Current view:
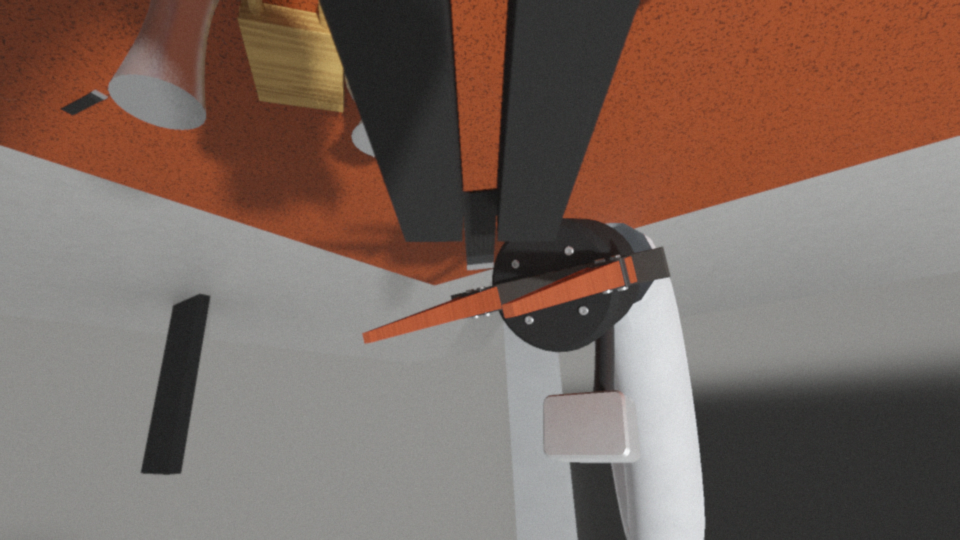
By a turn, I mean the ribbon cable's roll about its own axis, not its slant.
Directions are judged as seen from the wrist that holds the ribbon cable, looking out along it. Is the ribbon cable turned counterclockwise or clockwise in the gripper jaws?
counterclockwise
